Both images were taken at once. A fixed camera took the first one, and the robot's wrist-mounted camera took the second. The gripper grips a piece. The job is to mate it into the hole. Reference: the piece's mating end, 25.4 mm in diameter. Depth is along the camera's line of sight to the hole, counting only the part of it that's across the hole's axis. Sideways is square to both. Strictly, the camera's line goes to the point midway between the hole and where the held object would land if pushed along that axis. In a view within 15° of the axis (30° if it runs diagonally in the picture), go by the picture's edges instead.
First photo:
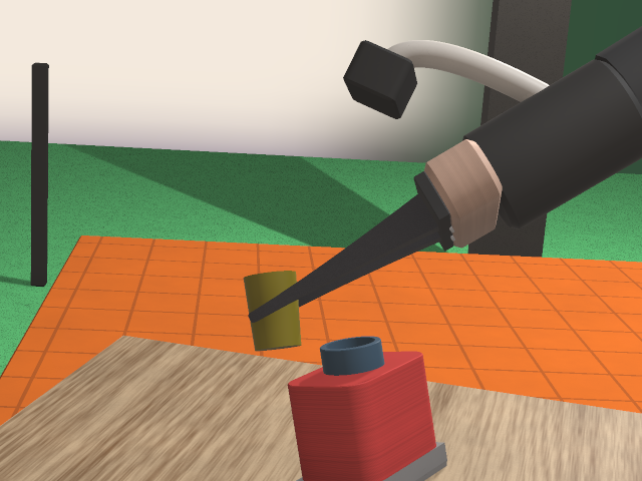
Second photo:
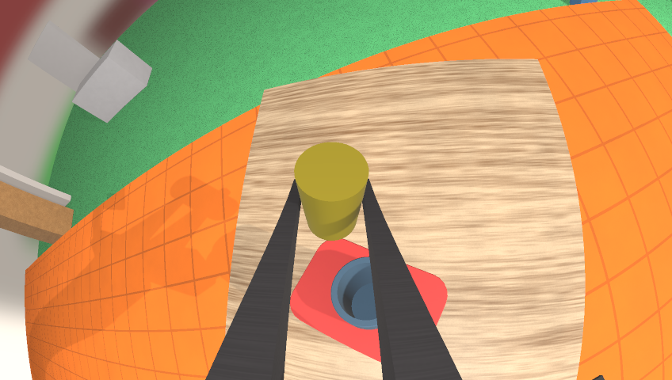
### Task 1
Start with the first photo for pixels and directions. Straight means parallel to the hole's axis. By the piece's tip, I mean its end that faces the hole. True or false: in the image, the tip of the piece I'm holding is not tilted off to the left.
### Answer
False
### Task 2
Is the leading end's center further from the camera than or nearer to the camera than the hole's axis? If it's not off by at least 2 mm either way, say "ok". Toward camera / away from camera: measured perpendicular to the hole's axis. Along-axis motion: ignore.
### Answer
nearer
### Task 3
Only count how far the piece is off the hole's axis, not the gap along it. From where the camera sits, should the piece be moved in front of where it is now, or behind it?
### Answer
behind
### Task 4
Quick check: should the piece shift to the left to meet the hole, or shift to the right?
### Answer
It should shift to the right.
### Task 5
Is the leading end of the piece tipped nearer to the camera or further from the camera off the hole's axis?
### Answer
nearer
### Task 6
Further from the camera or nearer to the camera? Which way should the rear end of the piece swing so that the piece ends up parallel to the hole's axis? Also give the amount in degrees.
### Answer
nearer, 13 degrees
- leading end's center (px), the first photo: (278, 348)
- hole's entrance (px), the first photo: (350, 343)
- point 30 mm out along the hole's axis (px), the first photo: (341, 285)
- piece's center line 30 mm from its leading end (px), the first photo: (271, 289)
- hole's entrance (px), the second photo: (366, 290)
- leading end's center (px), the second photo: (331, 217)
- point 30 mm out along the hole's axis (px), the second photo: (356, 271)
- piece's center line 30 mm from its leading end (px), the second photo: (331, 180)
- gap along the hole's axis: 4.9 mm
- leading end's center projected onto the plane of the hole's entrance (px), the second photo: (334, 222)
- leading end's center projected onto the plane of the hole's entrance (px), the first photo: (279, 357)
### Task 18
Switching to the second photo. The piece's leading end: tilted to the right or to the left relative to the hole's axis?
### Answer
left
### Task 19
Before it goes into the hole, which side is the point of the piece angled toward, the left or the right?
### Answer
It's angled toward the left.
